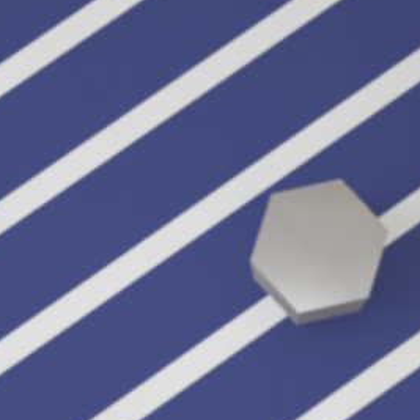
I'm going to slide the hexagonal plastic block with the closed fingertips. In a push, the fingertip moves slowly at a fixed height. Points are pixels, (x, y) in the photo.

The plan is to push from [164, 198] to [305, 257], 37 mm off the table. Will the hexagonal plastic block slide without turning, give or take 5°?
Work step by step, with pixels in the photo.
In the photo, it goes mostly right.
The center of mass is at [317, 255]. Projected to the push's height, it's at [319, 248].
The push's line passes below the center of mass.
Pushing right, below the center of mass, turns it counterclockwise.
Answer: No
